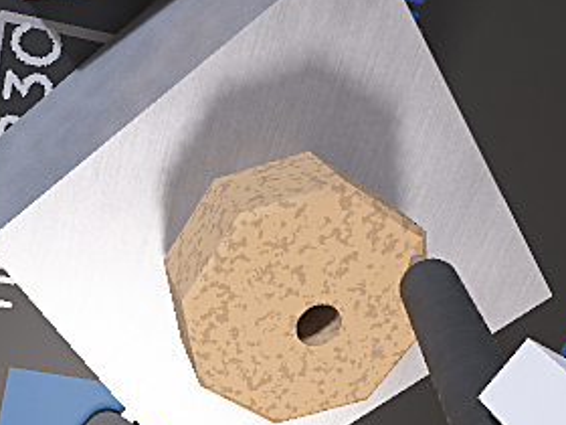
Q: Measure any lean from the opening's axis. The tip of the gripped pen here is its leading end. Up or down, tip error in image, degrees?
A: Down 2.1°

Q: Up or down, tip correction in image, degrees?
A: Up 2.1°

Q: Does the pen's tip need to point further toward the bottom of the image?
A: No

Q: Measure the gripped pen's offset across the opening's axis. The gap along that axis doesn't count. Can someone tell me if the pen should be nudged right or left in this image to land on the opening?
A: It should be nudged left.

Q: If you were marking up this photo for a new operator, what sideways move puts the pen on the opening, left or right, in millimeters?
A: Left, 9.2 mm

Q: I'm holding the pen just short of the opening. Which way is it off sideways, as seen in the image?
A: Right.

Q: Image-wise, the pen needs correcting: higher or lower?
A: Lower

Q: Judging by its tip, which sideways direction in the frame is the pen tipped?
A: Right

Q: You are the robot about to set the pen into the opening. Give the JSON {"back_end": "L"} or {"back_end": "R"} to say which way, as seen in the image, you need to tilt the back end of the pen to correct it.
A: {"back_end": "R"}

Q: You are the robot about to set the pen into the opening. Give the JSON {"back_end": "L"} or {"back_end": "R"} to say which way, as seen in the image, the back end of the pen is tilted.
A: {"back_end": "L"}
